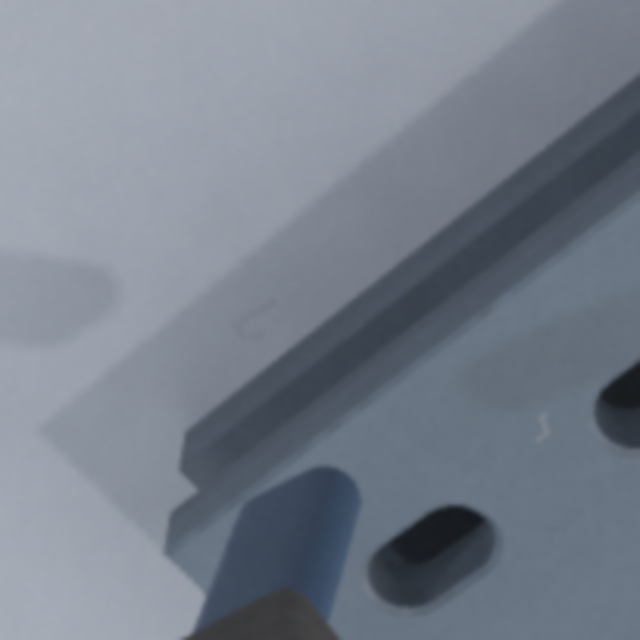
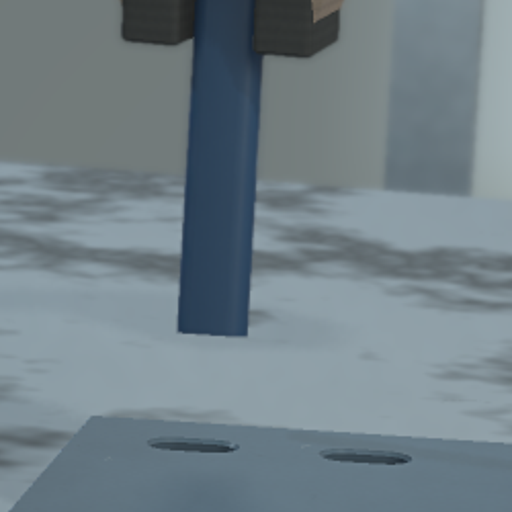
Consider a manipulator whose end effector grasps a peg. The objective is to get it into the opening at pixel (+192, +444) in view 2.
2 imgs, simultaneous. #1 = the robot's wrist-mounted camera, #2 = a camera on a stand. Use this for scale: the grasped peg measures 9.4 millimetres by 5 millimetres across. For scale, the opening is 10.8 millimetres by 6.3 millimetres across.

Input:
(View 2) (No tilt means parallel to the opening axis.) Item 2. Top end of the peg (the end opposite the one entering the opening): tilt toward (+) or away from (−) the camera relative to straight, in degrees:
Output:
-8°
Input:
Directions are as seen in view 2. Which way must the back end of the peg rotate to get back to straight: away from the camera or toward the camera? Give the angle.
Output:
Toward the camera, 8°
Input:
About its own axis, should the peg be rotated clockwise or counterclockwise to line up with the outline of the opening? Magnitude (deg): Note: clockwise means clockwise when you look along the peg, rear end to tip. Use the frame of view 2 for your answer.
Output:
counterclockwise, 10 deg
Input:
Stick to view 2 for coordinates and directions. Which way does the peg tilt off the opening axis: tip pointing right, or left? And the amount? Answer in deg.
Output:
left, 1 deg
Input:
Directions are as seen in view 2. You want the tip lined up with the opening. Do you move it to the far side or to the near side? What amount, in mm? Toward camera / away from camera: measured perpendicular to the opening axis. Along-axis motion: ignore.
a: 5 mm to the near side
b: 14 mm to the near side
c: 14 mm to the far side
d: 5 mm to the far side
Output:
b
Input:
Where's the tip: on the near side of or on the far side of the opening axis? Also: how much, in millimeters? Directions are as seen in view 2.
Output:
far side, 14 mm
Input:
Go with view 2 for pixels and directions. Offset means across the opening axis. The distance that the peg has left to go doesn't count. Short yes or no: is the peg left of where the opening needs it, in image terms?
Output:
No
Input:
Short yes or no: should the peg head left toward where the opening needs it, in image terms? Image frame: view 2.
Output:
Yes
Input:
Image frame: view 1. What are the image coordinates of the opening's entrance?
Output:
[430, 560]
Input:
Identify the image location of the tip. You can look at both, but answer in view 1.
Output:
[298, 512]
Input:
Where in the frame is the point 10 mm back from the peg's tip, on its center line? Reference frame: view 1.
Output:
[277, 576]
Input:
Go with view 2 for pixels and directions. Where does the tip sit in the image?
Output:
[212, 334]
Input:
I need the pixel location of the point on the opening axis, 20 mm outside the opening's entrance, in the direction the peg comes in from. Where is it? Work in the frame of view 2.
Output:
[199, 287]
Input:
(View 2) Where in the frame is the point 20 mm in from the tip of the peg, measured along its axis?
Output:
[220, 181]
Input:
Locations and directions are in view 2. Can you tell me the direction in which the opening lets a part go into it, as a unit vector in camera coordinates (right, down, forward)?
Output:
[-0.06, 0.98, 0.19]
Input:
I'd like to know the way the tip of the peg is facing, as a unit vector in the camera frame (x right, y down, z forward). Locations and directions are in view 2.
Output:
[-0.06, 1.00, 0.05]
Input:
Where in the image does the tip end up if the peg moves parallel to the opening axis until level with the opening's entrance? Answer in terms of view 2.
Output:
[208, 421]
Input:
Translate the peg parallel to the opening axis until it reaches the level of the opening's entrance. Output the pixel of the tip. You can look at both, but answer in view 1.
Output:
[305, 432]
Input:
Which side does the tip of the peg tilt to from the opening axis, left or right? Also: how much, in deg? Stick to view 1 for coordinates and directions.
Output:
right, 5 deg
